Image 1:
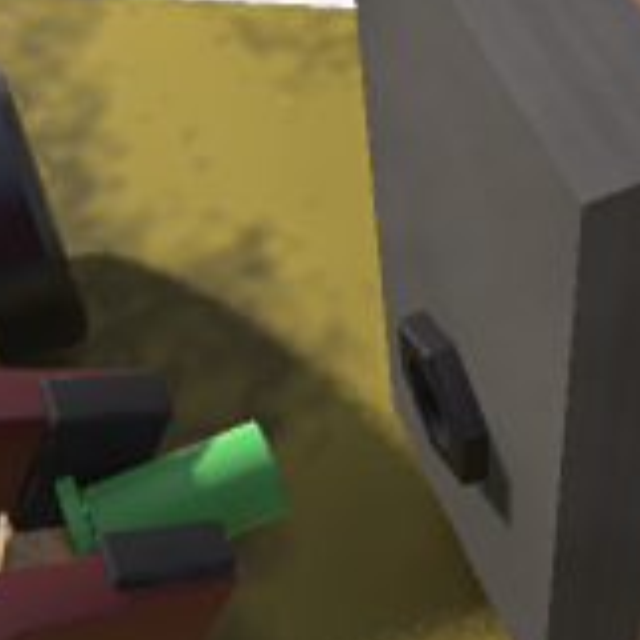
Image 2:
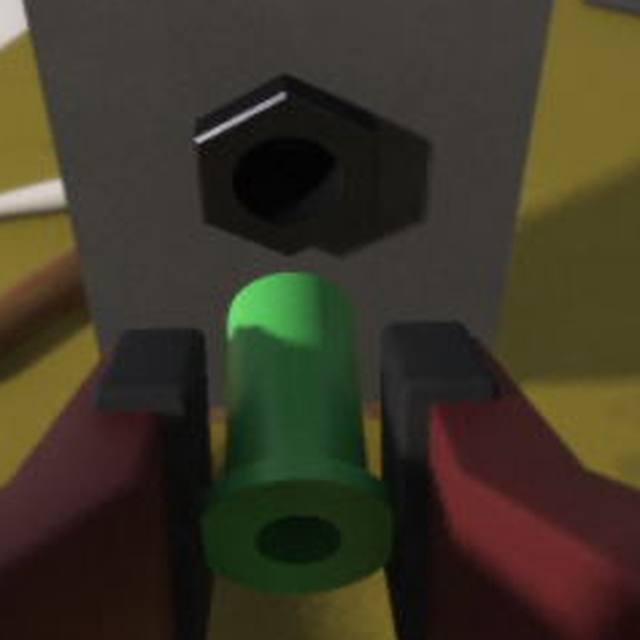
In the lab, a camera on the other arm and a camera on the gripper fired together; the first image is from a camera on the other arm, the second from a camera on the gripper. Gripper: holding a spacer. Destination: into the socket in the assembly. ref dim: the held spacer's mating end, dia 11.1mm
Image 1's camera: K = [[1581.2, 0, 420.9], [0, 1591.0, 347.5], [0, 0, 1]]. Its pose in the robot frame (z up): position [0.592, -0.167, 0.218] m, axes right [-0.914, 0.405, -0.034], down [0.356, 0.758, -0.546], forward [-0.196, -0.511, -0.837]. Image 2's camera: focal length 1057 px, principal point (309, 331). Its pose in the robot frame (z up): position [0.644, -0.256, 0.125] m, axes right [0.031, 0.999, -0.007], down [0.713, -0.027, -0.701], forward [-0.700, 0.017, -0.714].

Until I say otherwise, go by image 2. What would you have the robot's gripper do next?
It's lined up and straight, so guide it straight in.
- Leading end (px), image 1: (271, 467)
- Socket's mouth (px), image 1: (429, 404)
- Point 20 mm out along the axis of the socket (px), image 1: (270, 467)
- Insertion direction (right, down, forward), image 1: [0.91, -0.36, 0.20]
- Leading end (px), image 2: (291, 319)
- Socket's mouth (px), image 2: (287, 182)
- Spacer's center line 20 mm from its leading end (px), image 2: (297, 505)
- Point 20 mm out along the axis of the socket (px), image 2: (291, 320)
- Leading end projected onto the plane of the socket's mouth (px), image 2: (287, 181)
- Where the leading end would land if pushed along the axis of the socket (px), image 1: (429, 403)
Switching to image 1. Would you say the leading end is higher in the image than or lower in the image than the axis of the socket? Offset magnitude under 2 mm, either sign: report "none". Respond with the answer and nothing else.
none
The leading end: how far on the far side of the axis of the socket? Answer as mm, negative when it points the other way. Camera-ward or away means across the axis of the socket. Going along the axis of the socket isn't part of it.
-0.1
